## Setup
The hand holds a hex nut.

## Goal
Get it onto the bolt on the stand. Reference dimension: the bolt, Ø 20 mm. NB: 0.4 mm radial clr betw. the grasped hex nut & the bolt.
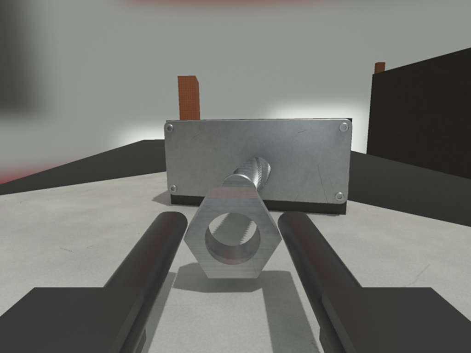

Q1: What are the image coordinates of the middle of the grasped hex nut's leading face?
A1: (232, 223)
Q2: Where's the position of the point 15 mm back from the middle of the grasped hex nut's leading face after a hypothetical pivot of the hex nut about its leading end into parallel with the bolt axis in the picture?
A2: (223, 236)
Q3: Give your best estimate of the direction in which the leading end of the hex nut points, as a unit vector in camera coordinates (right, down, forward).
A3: [0.00, -0.20, 0.98]
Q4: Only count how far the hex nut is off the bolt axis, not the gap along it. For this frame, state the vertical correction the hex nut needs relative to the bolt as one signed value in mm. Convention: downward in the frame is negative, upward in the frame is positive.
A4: +7.4 mm
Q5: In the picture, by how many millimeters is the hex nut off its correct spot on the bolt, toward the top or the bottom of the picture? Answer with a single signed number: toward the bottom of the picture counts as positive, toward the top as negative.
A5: +7.4 mm
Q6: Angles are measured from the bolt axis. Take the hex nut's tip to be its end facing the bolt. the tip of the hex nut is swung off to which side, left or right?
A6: left
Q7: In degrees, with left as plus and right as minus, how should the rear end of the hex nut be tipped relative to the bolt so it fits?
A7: +14°
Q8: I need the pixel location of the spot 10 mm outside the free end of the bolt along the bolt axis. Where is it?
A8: (233, 198)
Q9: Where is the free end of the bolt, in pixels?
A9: (237, 192)
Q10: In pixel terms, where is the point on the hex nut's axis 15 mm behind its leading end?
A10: (232, 237)
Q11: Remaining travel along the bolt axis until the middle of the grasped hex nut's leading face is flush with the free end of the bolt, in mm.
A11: 22.5 mm
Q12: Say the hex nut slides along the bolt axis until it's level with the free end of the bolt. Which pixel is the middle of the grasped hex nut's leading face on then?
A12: (243, 207)
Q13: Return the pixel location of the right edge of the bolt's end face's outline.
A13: (255, 194)
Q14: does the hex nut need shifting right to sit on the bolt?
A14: no
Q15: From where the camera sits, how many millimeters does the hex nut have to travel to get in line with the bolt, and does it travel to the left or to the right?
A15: 2.9 mm, to the left
